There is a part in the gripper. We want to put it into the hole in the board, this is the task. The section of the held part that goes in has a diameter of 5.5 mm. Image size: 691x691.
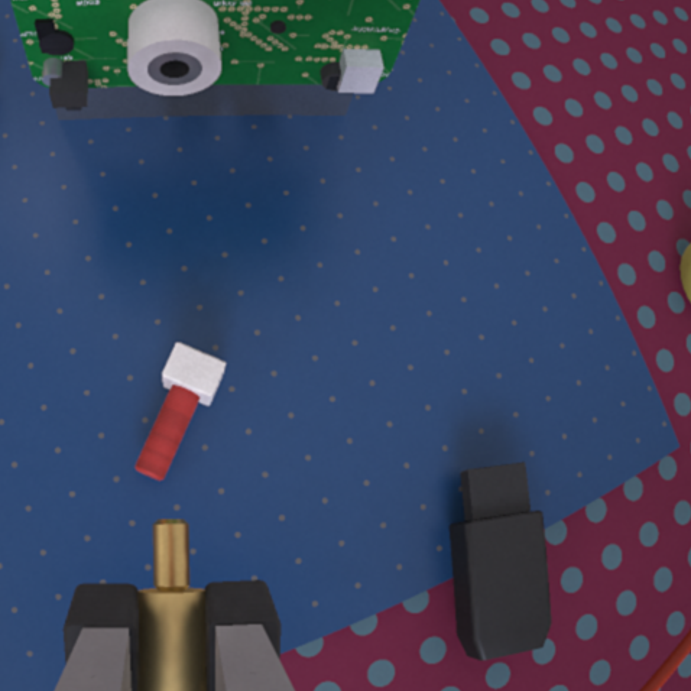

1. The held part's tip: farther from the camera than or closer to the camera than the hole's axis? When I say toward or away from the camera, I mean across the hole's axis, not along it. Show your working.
Tip at (170, 518), hole at (174, 69)
Gap along the axis ≈ 86.0 mm
Pushed straight in, it lands at (160, 50)
Its miss has a component of 18.9 px closer to the camera
Scale that way ≈ 3.08 px/mm
Offset = 18.9 / 3.08 = 6.1 mm
Final answer: Closer
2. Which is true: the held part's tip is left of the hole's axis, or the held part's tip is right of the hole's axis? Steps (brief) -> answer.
Tip at (170, 518), hole at (174, 69)
Gap along the axis ≈ 86.0 mm
Pushed straight in, it lands at (160, 50)
Its miss has a component of 13.3 px left
Scale that way ≈ 5.08 px/mm
Offset = 13.3 / 5.08 = 2.6 mm
Final answer: Left
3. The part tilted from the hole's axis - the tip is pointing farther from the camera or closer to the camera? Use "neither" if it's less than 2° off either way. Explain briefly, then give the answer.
If it were straight, the part would be seen about 88° from end-on
It's seen about 89° from end-on
Its back end leans 89 - 88 = 1° farther from the camera, so its tip points closer to the camera
Final answer: neither
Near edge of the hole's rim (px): (174, 60)
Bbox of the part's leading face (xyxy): [158, 518, 183, 519]
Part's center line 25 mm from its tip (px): (173, 679)
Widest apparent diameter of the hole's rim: 30 px
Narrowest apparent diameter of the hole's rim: 18 px
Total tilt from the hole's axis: 1°
